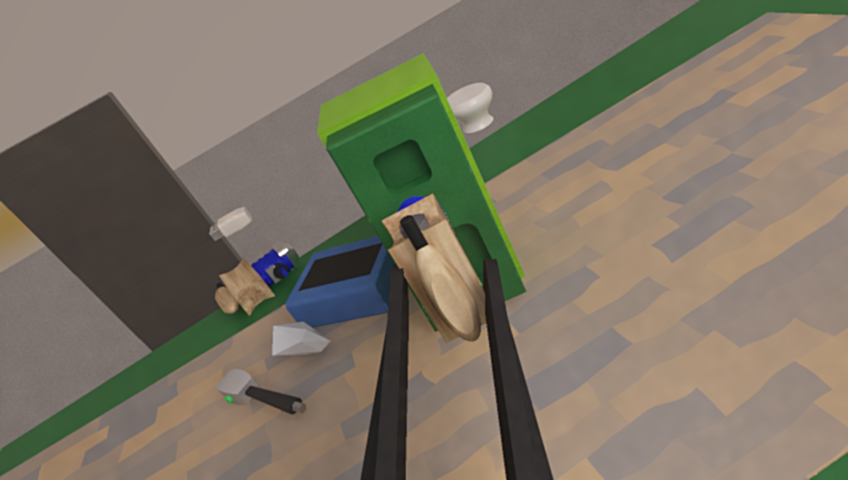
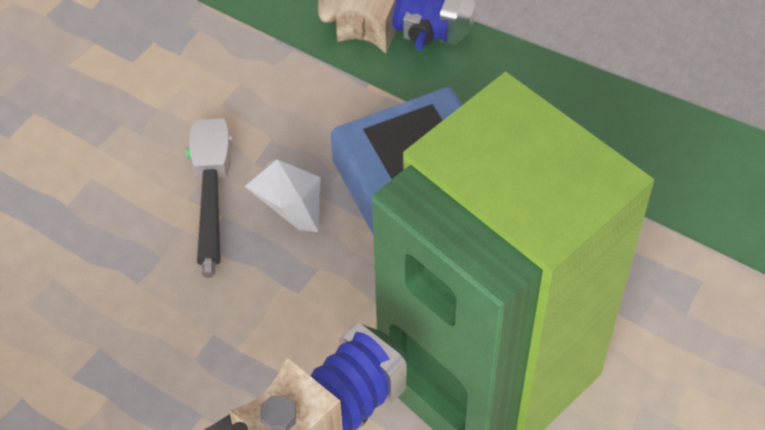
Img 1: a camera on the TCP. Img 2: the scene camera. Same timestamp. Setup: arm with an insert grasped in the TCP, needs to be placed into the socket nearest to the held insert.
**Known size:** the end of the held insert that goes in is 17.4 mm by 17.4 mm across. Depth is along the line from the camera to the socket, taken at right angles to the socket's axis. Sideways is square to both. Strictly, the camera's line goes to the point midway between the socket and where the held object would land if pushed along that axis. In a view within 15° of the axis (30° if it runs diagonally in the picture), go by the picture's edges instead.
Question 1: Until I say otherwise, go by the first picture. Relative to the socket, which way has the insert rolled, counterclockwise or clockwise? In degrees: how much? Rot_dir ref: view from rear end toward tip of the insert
1° counterclockwise

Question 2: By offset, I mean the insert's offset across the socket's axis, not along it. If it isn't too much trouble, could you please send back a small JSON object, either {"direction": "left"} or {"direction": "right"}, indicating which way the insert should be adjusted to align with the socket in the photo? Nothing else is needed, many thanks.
{"direction": "left"}

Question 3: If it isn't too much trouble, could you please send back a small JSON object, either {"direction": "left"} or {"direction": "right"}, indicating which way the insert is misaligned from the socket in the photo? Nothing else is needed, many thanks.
{"direction": "right"}

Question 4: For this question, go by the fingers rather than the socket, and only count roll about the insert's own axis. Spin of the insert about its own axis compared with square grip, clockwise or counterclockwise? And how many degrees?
23° counterclockwise

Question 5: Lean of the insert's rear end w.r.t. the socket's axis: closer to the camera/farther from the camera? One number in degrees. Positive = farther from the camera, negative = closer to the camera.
-3

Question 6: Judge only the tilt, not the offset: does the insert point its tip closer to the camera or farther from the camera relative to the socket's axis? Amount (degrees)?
3° farther

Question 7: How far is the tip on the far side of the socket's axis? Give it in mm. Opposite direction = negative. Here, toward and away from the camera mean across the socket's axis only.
15

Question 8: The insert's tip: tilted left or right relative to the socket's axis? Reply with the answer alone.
Left

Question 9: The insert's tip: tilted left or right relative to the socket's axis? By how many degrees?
3° left
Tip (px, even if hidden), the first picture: (420, 218)
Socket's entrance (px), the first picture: (403, 168)
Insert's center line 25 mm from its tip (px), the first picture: (432, 251)
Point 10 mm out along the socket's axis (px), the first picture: (405, 179)
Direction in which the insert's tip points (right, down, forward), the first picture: [-0.16, -0.45, 0.88]
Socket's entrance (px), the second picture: (430, 290)
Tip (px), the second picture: (391, 346)
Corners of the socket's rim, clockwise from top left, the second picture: (405, 249), (457, 293), (454, 330), (404, 287)
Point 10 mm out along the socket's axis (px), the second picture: (401, 315)
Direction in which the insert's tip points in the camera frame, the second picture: [0.67, -0.59, 0.44]
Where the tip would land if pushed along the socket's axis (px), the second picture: (424, 317)
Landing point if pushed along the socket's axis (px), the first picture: (416, 203)

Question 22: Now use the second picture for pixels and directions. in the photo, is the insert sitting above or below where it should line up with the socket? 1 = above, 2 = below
2

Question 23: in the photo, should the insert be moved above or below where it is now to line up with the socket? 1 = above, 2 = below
1
